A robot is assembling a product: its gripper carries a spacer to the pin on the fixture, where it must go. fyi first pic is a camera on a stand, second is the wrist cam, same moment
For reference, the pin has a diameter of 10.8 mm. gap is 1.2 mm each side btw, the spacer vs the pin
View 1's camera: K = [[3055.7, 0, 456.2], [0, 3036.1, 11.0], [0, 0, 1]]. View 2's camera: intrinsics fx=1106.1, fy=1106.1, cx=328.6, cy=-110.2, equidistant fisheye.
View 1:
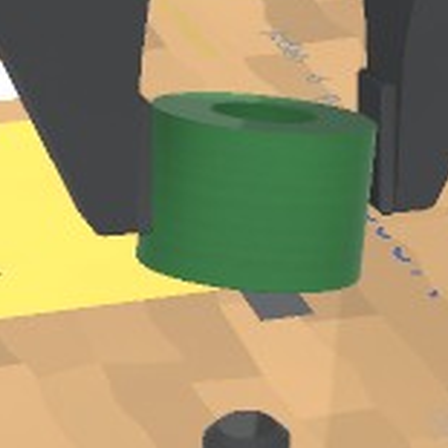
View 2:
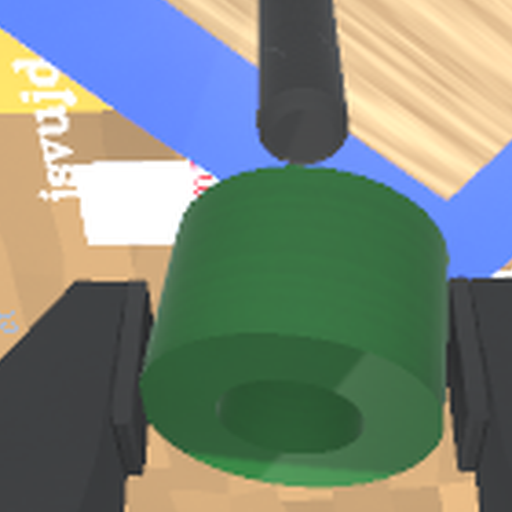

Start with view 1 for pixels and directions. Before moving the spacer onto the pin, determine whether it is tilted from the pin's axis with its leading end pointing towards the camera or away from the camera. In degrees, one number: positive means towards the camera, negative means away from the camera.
14
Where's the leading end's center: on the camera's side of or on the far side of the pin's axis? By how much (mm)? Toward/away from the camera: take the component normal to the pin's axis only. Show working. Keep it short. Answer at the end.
View 1: leading end at (248, 267), pin at (247, 424)
View 2: leading end at (312, 256), pin at (303, 135)
Let g be the gap along the axis, d the offset away from view 1's camera, and s the offset to the right in view 1
s ≈ -0.4 mm
In view 1 it looks 18.8 mm out along the axis: 0.87 g + 0.49 d = 18.8
In view 2 it looks 12.1 mm out along the axis: 0.54 g + 0.8 d - 0.27 s = 12.1
Solving: g = 21.2 mm, d = 0.7 mm
=> Far side, 0.7 mm
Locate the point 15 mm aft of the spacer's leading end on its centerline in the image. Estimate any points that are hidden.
(260, 145)
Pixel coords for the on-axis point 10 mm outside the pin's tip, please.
(249, 352)
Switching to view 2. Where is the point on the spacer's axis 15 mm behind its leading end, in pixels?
(295, 381)
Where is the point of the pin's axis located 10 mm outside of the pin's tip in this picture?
(306, 185)
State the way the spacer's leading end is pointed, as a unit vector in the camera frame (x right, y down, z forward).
[0.09, -0.53, 0.84]
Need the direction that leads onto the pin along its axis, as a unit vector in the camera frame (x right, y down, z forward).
[-0.05, -0.34, 0.94]
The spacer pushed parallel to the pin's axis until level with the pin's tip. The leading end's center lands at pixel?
(304, 142)
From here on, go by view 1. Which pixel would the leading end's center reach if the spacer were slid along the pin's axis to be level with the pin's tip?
(244, 420)
